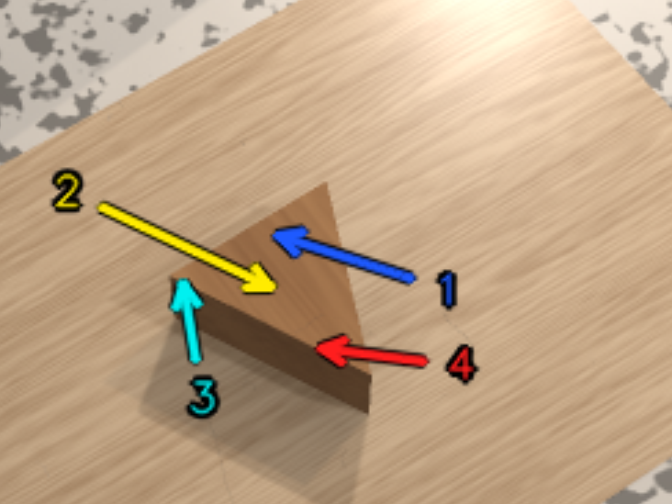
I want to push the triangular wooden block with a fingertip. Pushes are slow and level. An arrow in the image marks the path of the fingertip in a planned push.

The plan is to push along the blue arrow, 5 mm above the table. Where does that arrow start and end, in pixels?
From [410, 278] to [278, 235]

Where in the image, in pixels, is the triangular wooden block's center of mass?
[289, 297]

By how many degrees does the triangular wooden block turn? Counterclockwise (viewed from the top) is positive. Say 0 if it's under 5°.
41
